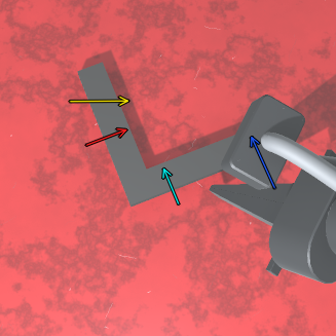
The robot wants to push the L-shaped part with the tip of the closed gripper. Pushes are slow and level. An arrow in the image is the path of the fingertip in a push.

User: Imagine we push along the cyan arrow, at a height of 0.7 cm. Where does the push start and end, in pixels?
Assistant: From (178, 204) to (163, 169)

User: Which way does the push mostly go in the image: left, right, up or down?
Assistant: up

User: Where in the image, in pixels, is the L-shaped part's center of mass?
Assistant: (153, 146)

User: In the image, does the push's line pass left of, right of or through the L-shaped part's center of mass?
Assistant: Through it

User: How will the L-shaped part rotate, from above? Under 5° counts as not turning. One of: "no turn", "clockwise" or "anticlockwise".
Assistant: no turn
